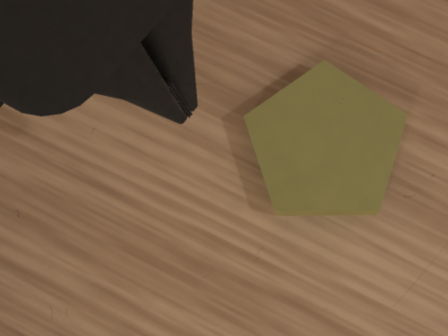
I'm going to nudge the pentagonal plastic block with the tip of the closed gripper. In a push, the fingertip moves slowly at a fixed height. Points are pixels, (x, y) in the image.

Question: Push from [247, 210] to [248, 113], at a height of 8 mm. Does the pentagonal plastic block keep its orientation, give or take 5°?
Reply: No
